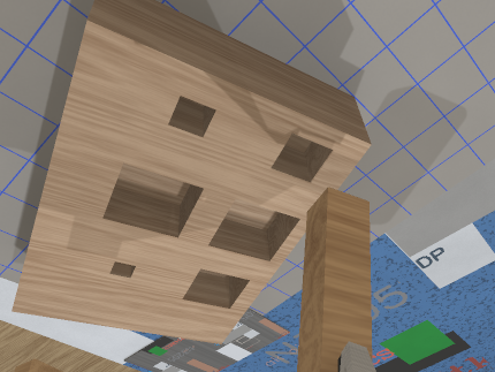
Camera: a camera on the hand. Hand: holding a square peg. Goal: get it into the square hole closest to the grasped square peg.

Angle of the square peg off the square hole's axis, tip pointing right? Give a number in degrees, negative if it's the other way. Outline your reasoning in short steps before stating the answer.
Tip at [337, 204]
30 mm back along its center line: [335, 293]
If it were straight, that would be at [357, 281]
The difference has a component of 23.5 px left
At about 3.75 px/mm, that's 23.5 / 3.75 = 6.3 mm
Its tail end leans asin(6.3 / 30) = 12° that way, so its tip points right
Final answer: 12
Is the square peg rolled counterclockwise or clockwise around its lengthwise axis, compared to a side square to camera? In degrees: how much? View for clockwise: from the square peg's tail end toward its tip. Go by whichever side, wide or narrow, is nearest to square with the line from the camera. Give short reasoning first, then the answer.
Across its tip, its midline runs from [320, 198] to [354, 210]
Square to the camera, that would run from [317, 203] to [357, 204]
So it's rolled about 28° clockwise
Final answer: 28 deg clockwise
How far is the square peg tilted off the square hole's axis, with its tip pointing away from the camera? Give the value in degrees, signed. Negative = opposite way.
-8
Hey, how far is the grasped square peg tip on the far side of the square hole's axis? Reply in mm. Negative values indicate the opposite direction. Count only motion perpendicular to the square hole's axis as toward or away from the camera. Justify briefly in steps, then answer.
Tip at [337, 204], square hole at [301, 159]
Gap along the axis ≈ 28.5 mm
Pushed straight in, it lands at [323, 147]
Its miss has a component of 7.3 px closer to the camera
Scale that way ≈ 2.34 px/mm
Offset = 7.3 / 2.34 = 3.1 mm
Final answer: -3.1
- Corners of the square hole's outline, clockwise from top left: [292, 133], [333, 150], [310, 182], [271, 168]
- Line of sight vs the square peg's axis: 53 deg
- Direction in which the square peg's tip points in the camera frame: [0.02, -0.85, 0.52]
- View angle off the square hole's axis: 38 deg
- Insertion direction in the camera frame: [-0.17, -0.74, 0.65]
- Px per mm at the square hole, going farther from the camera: 2.3
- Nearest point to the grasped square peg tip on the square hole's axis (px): [313, 217]
